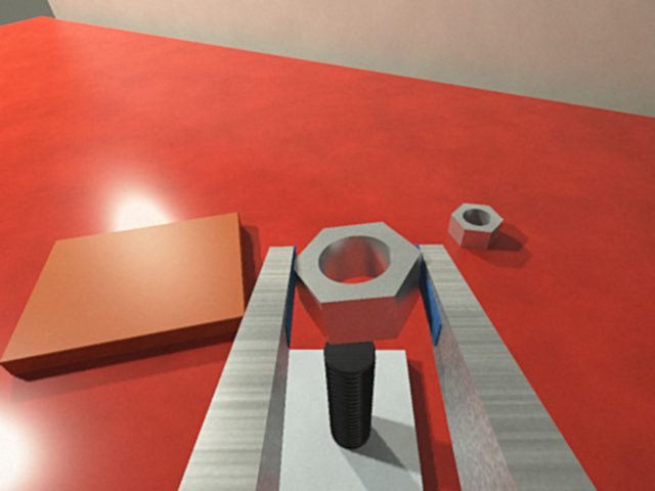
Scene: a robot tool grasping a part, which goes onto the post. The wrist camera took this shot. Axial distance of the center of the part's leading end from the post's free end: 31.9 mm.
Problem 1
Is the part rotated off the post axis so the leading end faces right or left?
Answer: right

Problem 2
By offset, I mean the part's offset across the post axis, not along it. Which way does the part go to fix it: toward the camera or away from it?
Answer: Away from the camera, 3.2 mm.

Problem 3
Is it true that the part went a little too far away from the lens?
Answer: No

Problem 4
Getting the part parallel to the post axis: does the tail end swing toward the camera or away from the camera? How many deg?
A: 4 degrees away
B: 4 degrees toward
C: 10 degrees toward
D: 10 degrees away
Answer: B

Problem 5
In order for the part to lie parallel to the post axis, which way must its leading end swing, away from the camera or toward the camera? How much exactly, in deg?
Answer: 4 degrees away

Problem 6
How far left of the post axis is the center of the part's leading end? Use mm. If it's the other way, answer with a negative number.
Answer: -3.6

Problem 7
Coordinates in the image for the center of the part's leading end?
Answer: (360, 300)

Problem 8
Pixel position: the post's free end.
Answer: (349, 349)

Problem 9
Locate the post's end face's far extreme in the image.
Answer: (349, 329)

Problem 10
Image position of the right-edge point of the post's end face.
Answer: (374, 350)

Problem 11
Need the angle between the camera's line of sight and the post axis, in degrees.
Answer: 33

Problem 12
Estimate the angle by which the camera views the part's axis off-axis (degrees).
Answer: 44

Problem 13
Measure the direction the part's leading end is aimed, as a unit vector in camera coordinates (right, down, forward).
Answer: [0.14, 0.78, 0.61]

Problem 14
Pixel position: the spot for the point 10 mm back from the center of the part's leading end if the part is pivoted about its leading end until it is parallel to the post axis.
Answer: (360, 277)

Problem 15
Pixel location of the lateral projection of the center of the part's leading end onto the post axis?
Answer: (349, 292)
